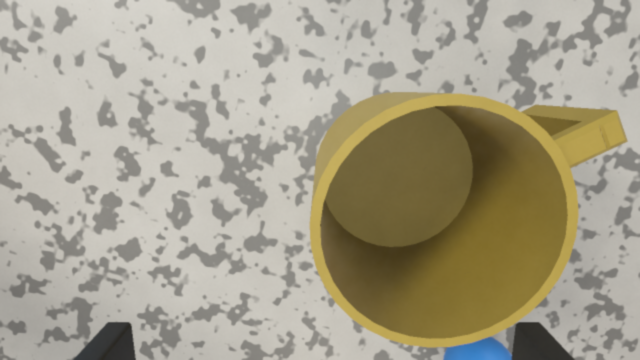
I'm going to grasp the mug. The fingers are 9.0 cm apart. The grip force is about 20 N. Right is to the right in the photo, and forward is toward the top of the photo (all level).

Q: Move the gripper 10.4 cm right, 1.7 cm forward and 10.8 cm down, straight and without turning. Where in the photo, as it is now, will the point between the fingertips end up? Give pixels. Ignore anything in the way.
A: (531, 181)

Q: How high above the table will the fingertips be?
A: 1.8 cm

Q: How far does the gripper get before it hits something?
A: About 6.0 cm
